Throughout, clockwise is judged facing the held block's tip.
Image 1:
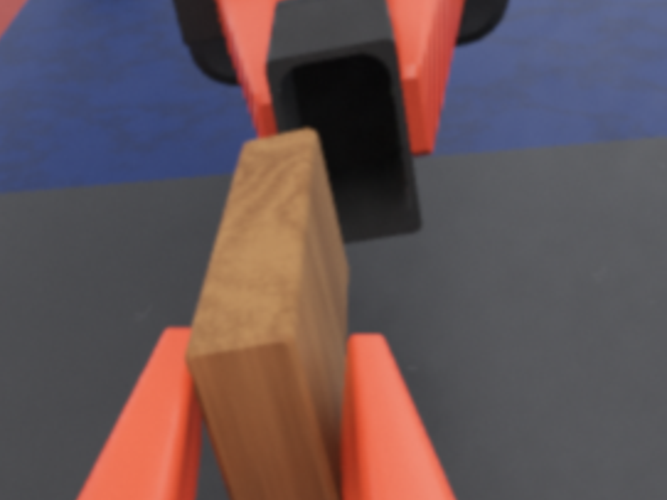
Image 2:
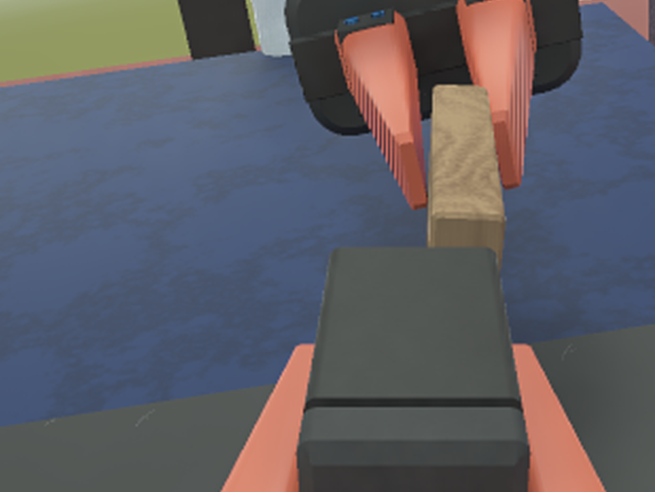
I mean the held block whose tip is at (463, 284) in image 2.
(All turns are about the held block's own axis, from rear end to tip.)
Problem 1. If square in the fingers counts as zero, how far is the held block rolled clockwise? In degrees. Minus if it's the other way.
15
